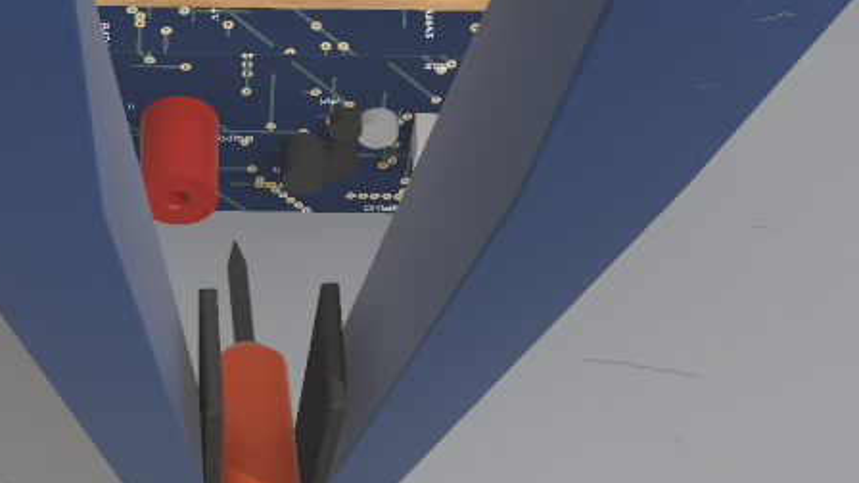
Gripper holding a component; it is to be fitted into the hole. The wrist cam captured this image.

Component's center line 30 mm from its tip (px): (256, 468)
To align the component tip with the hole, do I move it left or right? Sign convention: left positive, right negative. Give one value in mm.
7
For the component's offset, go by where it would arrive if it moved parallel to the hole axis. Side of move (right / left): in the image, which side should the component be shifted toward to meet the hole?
Left
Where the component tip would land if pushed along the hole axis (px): (235, 195)
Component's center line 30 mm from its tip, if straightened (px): (232, 469)
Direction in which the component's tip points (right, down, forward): [-0.07, -0.90, 0.43]
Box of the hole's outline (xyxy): [165, 193, 189, 207]
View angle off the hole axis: 52.5°
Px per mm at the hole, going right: 8.5
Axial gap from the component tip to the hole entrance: 7 mm
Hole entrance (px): (177, 200)
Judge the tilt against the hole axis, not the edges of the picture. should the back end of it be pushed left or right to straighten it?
left
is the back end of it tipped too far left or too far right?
right
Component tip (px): (234, 241)
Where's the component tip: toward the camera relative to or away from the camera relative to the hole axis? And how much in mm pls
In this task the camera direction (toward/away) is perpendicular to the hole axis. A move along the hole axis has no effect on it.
Toward, 1 mm
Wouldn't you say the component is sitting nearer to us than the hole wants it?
Yes
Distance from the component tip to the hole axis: 7 mm
